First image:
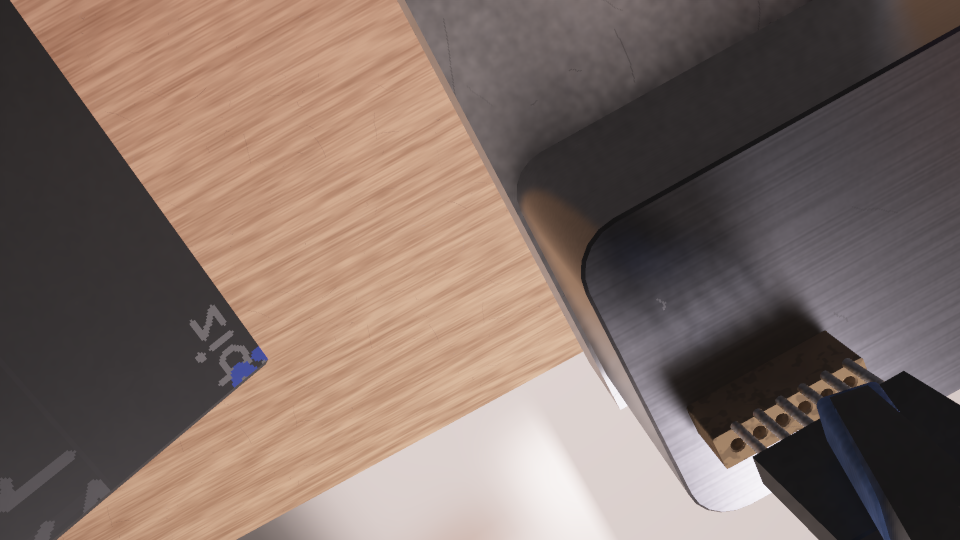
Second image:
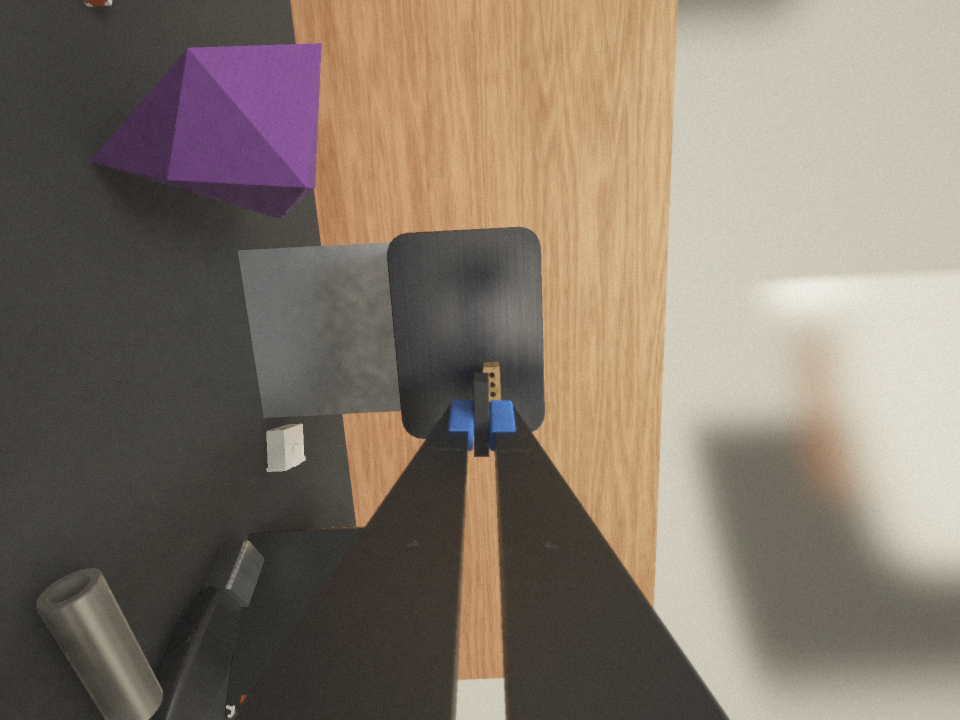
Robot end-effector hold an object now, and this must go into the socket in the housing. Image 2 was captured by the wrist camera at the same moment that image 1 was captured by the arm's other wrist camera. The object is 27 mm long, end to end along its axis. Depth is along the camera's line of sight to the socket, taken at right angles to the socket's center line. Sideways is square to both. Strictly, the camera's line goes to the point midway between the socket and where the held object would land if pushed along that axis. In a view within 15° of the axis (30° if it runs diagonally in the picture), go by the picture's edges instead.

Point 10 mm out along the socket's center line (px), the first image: [834, 453]
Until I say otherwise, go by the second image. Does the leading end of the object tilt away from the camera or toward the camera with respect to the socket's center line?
Away
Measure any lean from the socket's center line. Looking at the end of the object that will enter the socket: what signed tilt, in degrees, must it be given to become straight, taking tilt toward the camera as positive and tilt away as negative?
4°
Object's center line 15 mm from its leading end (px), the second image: [481, 409]
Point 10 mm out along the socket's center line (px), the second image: [493, 407]
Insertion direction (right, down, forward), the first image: [-0.18, -0.35, 0.92]
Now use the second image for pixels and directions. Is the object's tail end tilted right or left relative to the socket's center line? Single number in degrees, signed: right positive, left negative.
0
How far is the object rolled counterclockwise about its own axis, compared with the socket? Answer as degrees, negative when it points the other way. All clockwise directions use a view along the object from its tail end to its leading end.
-2
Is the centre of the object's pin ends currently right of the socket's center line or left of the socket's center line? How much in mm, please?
3.8 mm left
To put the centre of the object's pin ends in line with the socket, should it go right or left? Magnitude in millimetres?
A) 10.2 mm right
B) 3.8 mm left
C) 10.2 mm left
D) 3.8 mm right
D
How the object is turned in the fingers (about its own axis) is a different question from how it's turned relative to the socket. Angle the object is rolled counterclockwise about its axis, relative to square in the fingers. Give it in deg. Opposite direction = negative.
+2
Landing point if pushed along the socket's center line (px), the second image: [481, 398]
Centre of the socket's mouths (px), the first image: [793, 414]
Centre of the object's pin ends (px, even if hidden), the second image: [481, 399]
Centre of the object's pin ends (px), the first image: [791, 394]
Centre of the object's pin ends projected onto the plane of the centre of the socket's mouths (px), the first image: [788, 391]
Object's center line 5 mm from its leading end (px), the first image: [812, 411]
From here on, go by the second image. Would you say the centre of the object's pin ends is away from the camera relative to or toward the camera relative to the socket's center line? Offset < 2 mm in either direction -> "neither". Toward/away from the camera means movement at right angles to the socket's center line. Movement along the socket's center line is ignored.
neither
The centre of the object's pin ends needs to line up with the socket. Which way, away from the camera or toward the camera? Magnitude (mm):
0.5 mm away
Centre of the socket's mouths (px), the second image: [492, 399]
